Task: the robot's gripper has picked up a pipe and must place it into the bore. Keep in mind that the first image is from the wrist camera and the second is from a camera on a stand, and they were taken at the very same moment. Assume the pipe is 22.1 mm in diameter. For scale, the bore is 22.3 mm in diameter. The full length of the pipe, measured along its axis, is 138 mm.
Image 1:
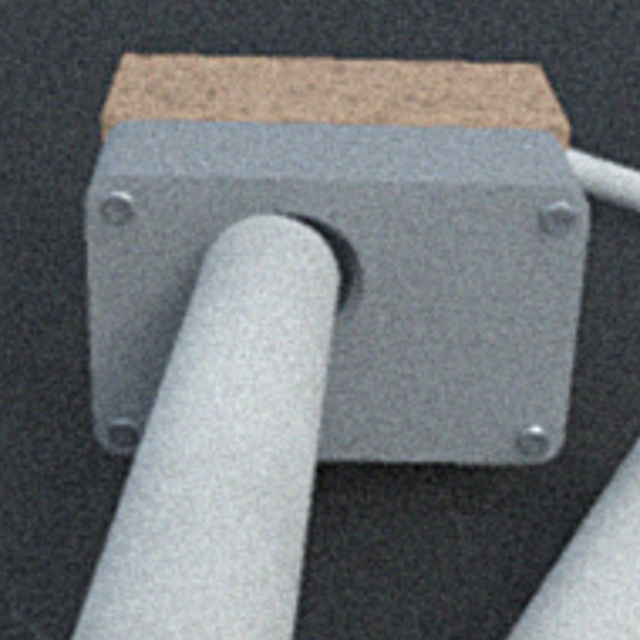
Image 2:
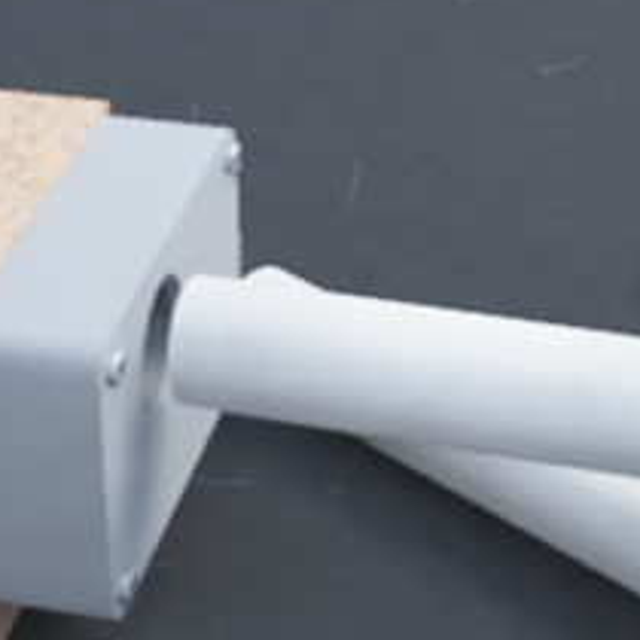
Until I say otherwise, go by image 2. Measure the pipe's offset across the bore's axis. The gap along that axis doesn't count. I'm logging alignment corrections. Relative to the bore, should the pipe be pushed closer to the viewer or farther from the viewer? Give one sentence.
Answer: It should be pushed farther from the viewer.
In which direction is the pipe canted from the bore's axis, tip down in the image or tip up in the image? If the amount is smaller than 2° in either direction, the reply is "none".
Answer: none
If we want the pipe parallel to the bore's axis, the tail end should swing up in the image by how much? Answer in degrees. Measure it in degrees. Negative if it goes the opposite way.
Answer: 1
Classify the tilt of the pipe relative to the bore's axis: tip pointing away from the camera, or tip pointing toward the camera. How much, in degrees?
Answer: Away, 5°
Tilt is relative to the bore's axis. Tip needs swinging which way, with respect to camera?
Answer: Toward the camera.
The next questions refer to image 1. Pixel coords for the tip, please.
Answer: [270, 277]
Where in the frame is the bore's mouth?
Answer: [287, 283]
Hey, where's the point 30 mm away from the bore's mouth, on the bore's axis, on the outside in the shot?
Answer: [285, 378]
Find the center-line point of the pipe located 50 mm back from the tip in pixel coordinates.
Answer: [230, 446]
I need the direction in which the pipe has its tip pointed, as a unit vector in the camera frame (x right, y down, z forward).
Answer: [0.08, -0.36, 0.93]
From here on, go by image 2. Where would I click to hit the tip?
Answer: [191, 339]
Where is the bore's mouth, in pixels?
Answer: [163, 347]
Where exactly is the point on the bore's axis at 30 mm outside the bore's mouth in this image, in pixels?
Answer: [331, 369]
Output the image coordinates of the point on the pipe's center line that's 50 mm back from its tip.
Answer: [474, 383]
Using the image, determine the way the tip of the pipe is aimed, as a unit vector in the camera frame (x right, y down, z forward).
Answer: [-0.93, -0.08, 0.35]
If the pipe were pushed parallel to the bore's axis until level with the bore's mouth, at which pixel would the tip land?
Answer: [157, 335]
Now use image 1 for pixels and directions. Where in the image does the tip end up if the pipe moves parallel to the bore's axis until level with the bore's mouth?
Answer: [271, 260]
